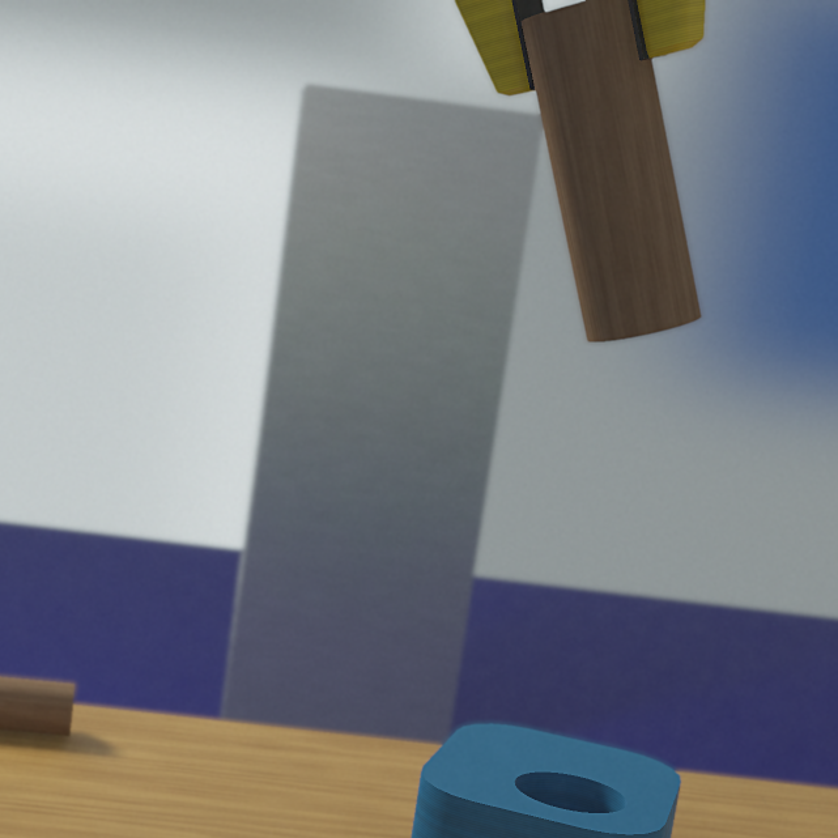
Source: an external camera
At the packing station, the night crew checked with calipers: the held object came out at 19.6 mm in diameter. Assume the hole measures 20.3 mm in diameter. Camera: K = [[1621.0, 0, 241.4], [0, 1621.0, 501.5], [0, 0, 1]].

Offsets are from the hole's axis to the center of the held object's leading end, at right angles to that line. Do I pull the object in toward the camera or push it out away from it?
Push it out away from the camera, 1.7 mm.
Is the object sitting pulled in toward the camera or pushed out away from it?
Pulled in toward the camera, 1.7 mm.
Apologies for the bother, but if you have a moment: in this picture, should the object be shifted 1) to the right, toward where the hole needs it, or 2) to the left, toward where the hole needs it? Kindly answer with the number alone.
1
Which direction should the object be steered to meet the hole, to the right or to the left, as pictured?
It should be steered to the right.
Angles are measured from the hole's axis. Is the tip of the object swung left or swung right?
It's swung right.
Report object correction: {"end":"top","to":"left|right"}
{"end":"top","to":"right"}
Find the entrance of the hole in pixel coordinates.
(570, 792)
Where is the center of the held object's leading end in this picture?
(643, 328)
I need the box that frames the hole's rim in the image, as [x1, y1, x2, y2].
[514, 772, 626, 813]
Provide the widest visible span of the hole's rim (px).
114 px
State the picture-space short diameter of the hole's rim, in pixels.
35 px
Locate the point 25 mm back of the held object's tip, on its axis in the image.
(615, 185)
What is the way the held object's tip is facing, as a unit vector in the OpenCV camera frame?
[0.24, 0.96, 0.17]
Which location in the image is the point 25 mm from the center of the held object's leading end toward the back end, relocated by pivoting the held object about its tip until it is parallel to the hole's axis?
(668, 182)
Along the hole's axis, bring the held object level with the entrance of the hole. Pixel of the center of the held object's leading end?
(565, 793)
